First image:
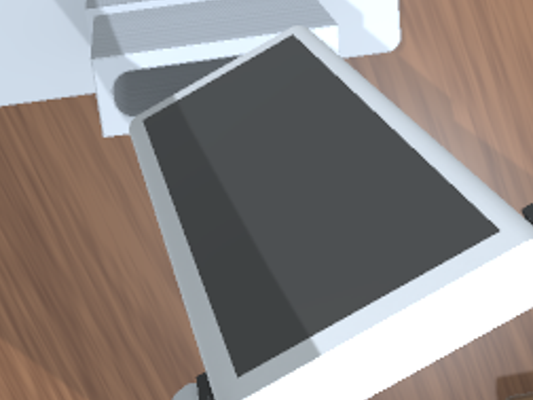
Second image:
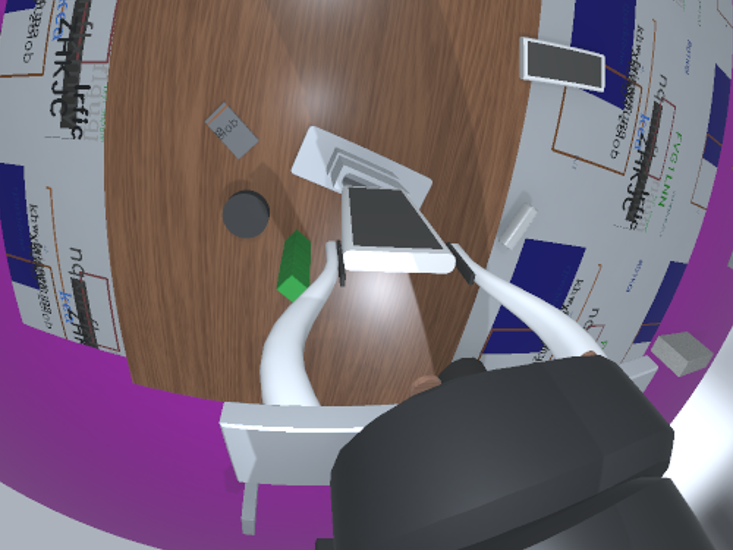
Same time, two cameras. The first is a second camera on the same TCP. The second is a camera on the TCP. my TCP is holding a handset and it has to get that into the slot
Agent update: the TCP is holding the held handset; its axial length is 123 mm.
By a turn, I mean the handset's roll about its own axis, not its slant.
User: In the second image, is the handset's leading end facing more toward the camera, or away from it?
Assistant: Away
